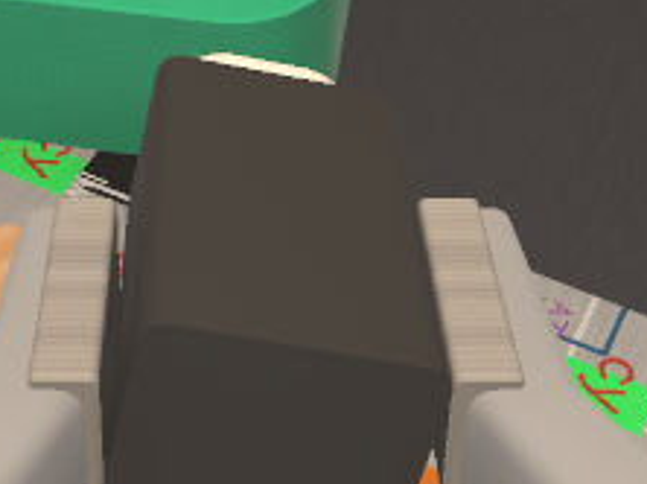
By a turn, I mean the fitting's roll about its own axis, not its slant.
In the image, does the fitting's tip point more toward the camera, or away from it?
Away
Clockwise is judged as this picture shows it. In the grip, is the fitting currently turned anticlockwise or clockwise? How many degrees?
12 deg clockwise
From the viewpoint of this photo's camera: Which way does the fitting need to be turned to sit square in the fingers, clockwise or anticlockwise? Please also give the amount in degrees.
12 deg anticlockwise
